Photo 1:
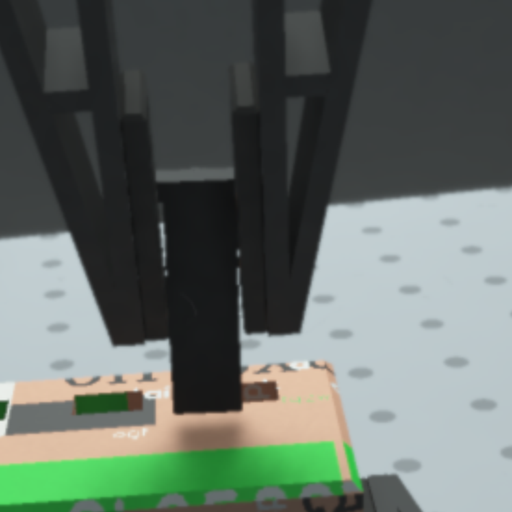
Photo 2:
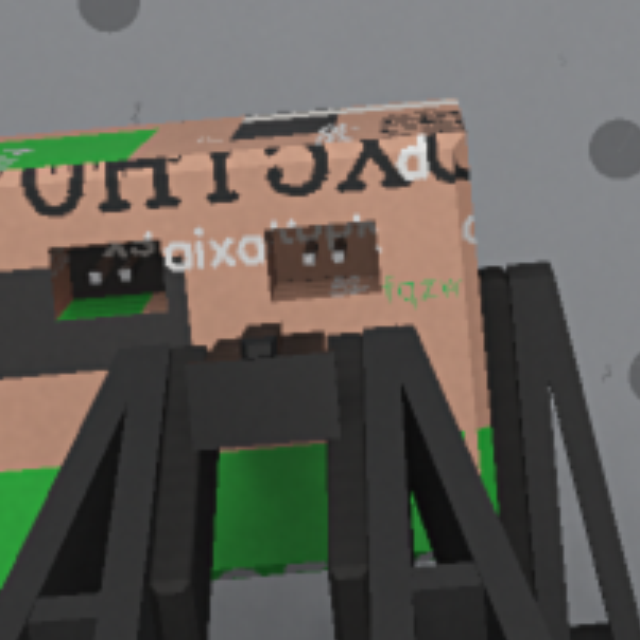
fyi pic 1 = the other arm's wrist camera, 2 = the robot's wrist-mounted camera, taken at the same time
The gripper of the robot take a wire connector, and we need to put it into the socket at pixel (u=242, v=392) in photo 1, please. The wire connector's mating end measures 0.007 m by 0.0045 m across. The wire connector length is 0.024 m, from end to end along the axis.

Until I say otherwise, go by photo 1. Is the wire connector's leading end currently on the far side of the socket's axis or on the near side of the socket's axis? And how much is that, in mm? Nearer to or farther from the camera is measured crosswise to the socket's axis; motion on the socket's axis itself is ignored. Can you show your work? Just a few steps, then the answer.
Tip at (207, 406), socket at (242, 392)
Gap along the axis ≈ 1.9 mm
Pushed straight in, it lands at (208, 423)
Its miss has a component of 28.3 px to the near side
Scale that way ≈ 4.25 px/mm
Offset = 28.3 / 4.25 = 6.7 mm
=> Near side, 6.7 mm
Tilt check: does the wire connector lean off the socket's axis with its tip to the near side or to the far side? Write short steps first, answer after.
If it were straight, the wire connector would be seen about 64° from end-on
It's seen about 69° from end-on
Its back end leans 69 - 64 = 5° to the far side, so its tip points to the near side
=> Near side
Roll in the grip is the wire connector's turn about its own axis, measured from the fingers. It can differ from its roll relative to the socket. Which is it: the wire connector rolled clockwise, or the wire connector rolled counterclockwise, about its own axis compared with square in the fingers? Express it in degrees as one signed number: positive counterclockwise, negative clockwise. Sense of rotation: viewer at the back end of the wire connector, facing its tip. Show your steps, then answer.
Across its tip, its midline runs from (172, 408) to (242, 405)
Square in the fingers, that would run from (172, 408) to (242, 405)
So it's rolled about 0°
=> 0
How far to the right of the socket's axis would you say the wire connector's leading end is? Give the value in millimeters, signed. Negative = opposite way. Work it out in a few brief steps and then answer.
Tip at (207, 406), socket at (242, 392)
Gap along the axis ≈ 1.9 mm
Pushed straight in, it lands at (208, 423)
Its miss has a component of 36.2 px left
Scale that way ≈ 9.65 px/mm
Offset = 36.2 / 9.65 = 3.8 mm
=> -3.8
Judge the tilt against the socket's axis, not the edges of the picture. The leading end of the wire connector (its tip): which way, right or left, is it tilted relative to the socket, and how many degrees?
Left, 2°
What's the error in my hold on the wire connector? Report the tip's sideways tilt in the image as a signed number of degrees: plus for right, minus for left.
-2°
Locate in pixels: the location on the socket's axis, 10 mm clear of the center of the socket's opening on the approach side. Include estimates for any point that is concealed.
(237, 304)
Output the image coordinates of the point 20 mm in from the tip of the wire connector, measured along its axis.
(199, 211)
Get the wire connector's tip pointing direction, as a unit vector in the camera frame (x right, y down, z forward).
[0.03, 0.93, 0.38]
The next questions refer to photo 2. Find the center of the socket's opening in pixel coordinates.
(323, 261)
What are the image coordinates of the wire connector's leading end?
(273, 368)
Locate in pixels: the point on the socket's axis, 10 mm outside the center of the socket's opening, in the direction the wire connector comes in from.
(318, 282)
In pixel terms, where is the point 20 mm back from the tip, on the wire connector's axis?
(265, 395)
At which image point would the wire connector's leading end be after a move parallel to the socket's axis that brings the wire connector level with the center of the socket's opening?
(275, 363)
